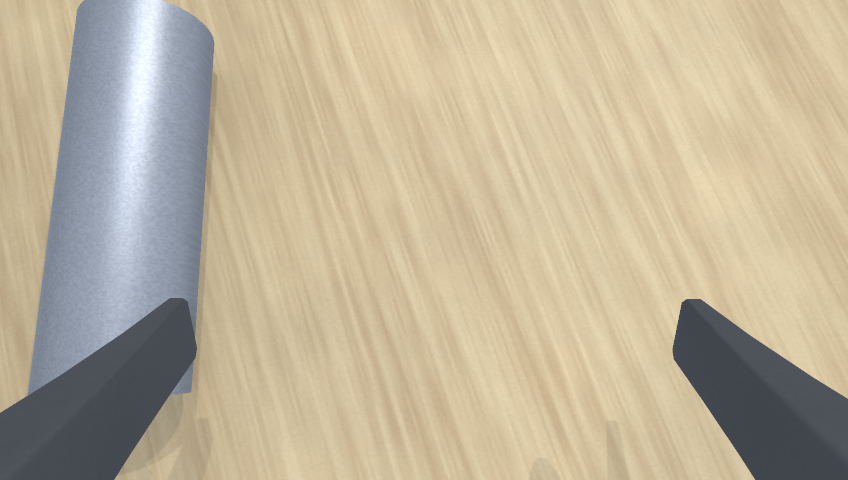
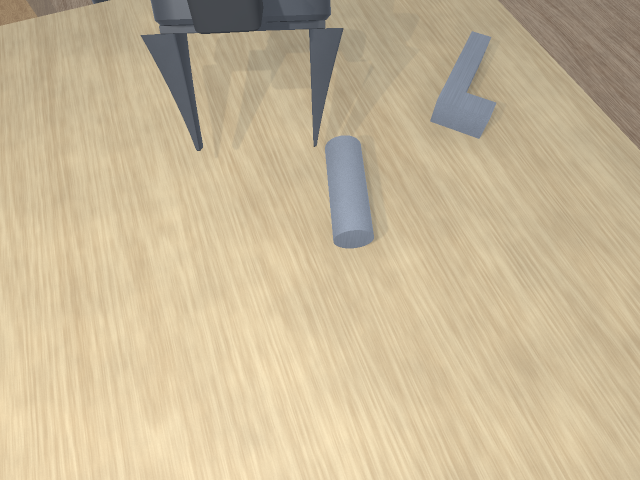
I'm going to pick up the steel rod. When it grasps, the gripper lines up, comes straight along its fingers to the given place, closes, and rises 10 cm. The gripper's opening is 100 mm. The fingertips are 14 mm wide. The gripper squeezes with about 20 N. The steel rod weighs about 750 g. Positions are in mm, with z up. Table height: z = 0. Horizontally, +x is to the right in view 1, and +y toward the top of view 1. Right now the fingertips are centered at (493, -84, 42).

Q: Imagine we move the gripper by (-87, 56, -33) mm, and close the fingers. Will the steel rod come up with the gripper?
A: Yes.
